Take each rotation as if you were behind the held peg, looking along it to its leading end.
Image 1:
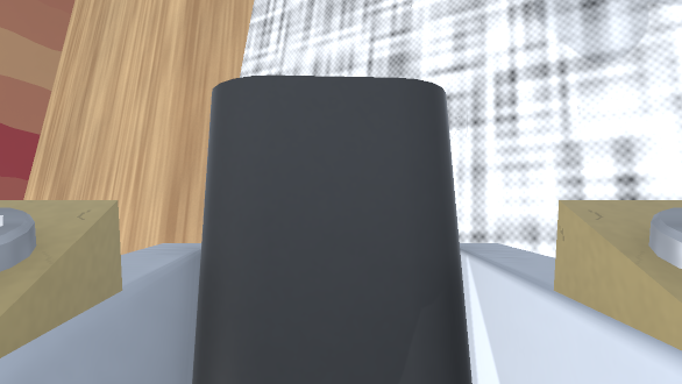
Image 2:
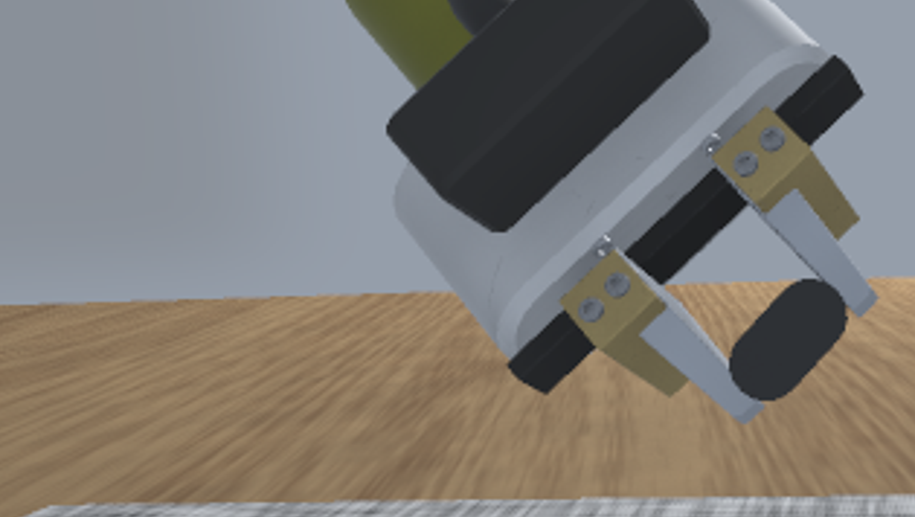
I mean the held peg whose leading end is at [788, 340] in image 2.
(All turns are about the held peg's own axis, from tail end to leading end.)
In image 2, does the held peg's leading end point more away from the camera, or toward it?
toward

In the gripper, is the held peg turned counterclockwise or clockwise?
clockwise
